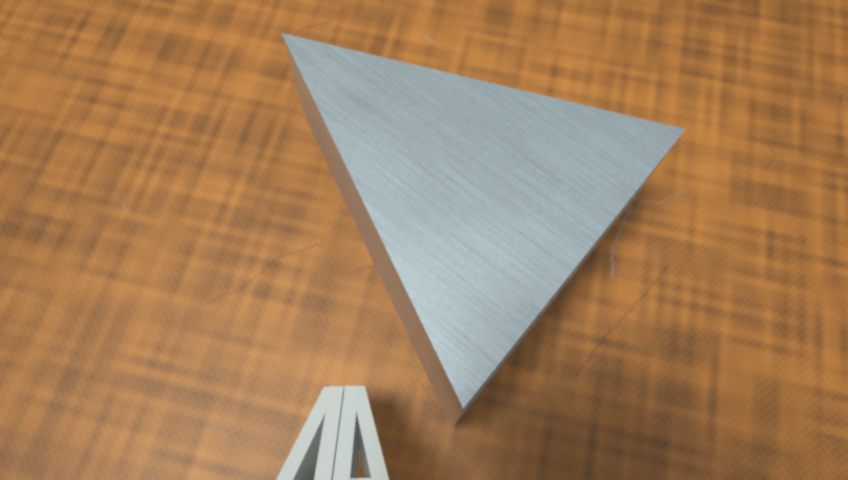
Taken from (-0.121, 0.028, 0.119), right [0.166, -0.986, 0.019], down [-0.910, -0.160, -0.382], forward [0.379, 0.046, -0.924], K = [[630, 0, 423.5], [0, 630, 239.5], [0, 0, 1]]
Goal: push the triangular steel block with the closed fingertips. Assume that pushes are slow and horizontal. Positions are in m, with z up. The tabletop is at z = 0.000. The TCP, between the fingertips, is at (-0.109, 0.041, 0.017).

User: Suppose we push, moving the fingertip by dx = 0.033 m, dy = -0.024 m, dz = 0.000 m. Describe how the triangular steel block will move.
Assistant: It slides, and turns counterclockwise by about 35° (seen from above).
